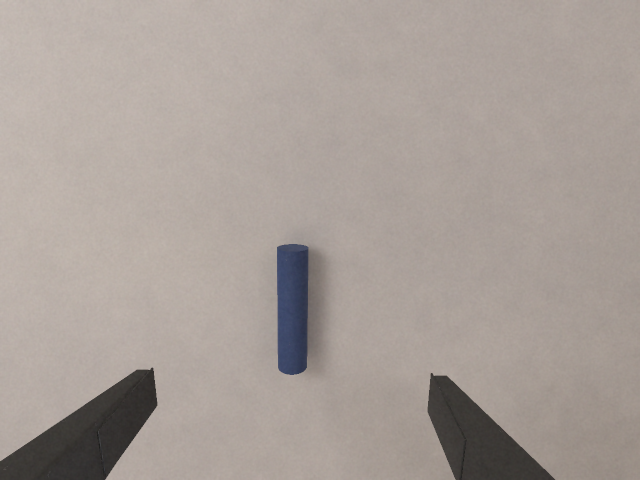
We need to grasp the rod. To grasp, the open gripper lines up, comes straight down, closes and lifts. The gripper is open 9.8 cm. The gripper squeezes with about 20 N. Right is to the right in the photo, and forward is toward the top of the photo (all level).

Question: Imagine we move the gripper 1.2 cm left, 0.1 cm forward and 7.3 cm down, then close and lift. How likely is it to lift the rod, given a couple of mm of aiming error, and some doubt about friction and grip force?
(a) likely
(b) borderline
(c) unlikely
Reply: a

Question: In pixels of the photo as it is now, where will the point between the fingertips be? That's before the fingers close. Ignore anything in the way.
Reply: [283, 303]
